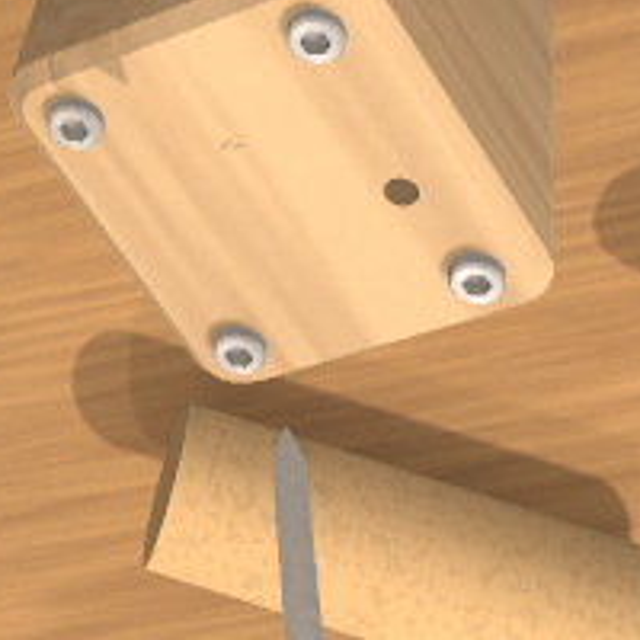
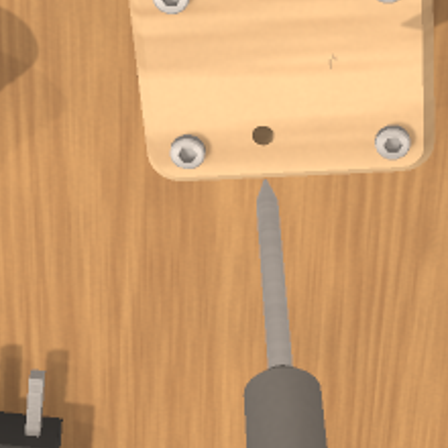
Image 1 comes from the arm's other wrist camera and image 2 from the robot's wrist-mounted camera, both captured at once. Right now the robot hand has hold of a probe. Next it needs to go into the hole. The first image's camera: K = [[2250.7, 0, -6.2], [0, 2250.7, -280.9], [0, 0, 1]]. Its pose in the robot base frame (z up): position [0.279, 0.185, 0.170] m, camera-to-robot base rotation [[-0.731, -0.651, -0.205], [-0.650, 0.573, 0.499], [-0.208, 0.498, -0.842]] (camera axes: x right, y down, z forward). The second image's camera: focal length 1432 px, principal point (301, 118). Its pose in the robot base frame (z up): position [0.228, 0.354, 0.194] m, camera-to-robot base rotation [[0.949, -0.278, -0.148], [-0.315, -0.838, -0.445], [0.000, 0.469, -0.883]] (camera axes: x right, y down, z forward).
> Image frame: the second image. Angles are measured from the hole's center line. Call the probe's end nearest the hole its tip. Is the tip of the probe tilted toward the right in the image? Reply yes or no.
no

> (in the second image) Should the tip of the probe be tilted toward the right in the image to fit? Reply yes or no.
yes

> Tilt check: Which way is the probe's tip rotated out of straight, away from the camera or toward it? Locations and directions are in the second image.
The tip is rotated 12° toward the camera.

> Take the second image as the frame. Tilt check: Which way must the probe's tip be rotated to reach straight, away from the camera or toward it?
The tip must be rotated 12° away from the camera.

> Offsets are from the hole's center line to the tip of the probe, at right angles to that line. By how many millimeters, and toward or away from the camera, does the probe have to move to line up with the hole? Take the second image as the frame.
7 mm away from the camera.

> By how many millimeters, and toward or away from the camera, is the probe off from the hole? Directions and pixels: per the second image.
7 mm toward the camera.

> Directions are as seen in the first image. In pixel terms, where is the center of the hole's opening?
(401, 192)

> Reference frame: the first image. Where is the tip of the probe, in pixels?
(285, 429)

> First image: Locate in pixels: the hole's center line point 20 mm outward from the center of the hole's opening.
(385, 382)

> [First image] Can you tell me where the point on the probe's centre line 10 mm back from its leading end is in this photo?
(294, 527)

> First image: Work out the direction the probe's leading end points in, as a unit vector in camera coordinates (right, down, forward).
[0.06, -0.36, 0.93]

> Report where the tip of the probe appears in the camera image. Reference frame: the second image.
(265, 179)

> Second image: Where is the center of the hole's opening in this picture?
(263, 135)

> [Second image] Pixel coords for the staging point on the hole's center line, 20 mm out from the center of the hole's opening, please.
(258, 218)

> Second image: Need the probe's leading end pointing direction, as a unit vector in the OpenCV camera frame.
[-0.07, -0.64, 0.77]

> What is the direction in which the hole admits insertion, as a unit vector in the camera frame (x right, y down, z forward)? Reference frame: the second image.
[0.00, -0.47, 0.88]

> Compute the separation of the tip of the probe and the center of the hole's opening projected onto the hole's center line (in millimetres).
23

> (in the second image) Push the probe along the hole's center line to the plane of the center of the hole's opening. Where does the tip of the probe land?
(269, 85)

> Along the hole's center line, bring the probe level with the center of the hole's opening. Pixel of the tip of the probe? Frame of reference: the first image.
(314, 206)
